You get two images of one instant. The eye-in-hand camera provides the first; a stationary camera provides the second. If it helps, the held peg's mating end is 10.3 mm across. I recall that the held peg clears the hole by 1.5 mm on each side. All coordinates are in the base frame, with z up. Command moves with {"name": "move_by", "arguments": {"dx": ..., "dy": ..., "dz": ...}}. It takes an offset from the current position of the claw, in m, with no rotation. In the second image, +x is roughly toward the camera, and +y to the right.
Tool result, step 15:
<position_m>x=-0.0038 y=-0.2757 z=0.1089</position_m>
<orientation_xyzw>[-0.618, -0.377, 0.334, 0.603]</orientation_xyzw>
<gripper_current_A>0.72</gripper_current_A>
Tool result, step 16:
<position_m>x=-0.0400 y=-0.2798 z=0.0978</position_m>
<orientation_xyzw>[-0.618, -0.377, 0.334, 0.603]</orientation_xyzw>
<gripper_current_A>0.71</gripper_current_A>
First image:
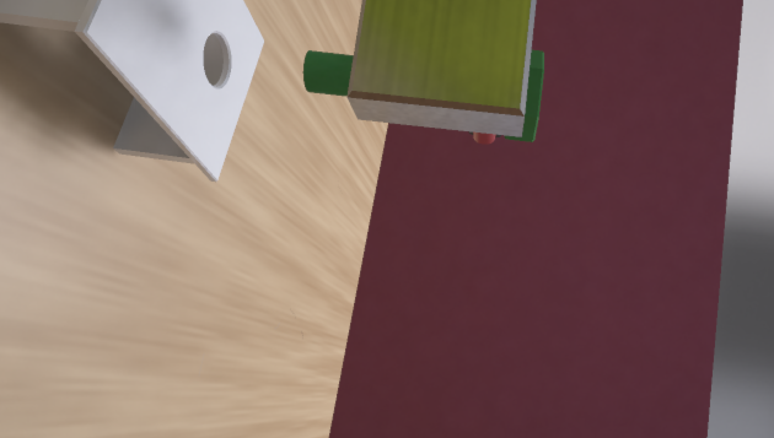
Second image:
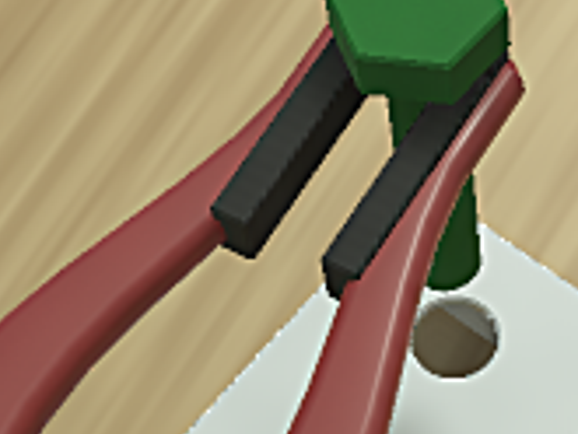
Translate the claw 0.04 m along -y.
{"name": "move_by", "arguments": {"dx": 0.0000, "dy": -0.0400, "dz": 0.0000}}
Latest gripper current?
0.71 A
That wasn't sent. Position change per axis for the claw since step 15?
x=-0.0362 y=-0.0041 z=-0.0111
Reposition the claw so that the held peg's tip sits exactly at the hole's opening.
{"name": "move_by", "arguments": {"dx": 0.0001, "dy": 0.0001, "dz": -0.0241}}
